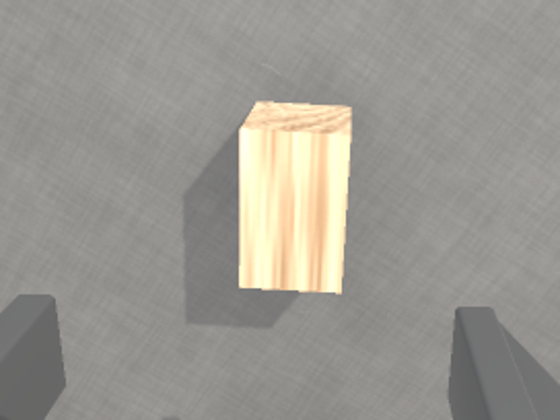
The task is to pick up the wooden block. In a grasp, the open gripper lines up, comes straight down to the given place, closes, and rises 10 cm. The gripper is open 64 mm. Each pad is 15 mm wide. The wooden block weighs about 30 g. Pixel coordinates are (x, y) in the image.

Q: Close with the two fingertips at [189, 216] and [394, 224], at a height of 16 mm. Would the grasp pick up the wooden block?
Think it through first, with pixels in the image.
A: Way in: clear.
The fingers overlap it by 20 mm from their tips.
Width at the pads: 29 mm
Once gripped, the pads press on it head-on.
Weight: about 30 g
Center of mass: [297, 193], 10 mm horizontally from the middle of where it's gripped
The pads can hold that.
Answer: Yes.
